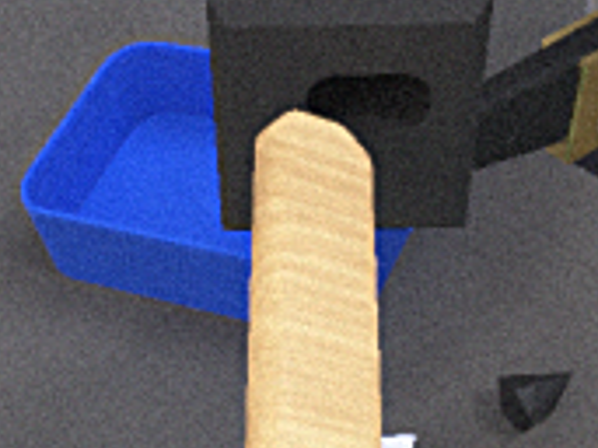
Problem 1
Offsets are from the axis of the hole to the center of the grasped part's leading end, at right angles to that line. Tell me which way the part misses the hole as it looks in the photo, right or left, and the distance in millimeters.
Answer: Left, 6 millimeters
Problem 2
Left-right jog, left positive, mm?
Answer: -6 mm
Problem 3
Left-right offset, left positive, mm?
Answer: 6 mm
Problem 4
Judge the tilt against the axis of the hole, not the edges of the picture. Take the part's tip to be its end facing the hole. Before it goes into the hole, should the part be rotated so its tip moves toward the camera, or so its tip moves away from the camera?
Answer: It should be rotated so its tip moves away from the camera.
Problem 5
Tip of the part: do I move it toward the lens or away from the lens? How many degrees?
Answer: Away from the lens, 8°
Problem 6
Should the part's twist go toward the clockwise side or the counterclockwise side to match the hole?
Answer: counterclockwise
